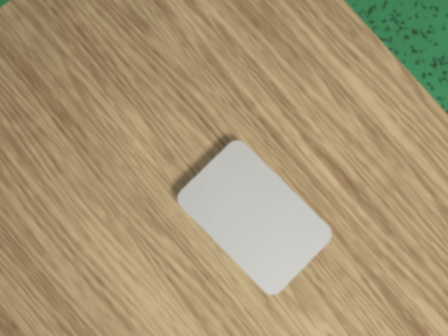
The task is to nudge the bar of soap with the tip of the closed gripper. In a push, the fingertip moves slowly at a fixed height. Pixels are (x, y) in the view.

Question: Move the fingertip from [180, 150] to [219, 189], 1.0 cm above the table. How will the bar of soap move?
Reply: It slides along with almost no turn.
